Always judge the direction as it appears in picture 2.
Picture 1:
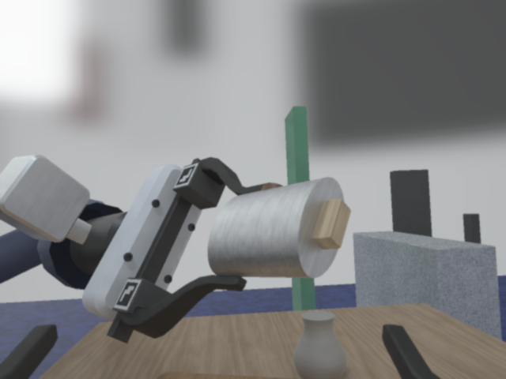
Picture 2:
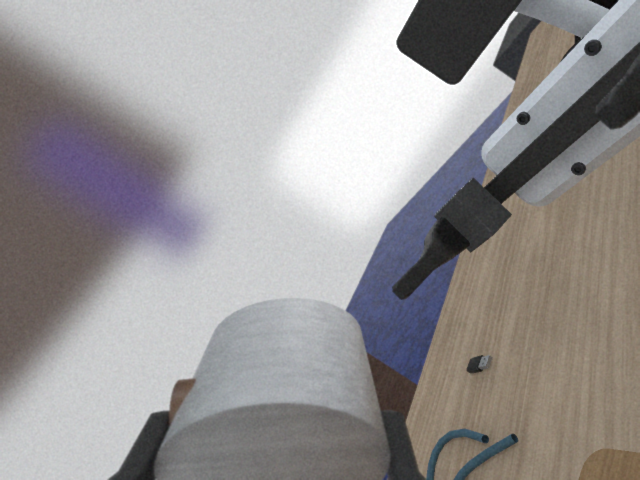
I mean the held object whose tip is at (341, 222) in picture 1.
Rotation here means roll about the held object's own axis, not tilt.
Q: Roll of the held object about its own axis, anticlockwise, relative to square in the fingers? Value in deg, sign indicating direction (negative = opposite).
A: 4
